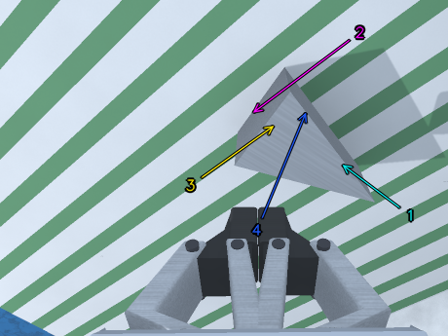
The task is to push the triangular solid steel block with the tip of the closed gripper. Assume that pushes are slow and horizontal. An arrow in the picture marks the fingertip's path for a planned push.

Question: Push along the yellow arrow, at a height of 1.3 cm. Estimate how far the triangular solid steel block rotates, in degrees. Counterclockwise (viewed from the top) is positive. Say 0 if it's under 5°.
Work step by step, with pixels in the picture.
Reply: The push goes from (201, 177) to (272, 126).
In the picture, it goes mostly right.
The center of mass is at (298, 139). Projected to the push's height, it's at (297, 134).
The push's line passes above the center of mass.
Pushing right, above the center of mass, turns it clockwise.
Answer: -45
